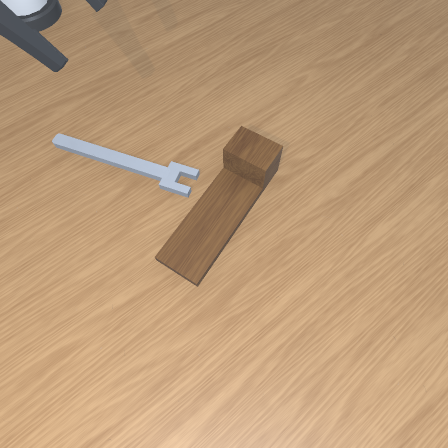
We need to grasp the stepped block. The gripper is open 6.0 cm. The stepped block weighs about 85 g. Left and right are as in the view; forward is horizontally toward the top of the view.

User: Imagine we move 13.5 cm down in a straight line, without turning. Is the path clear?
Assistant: Yes
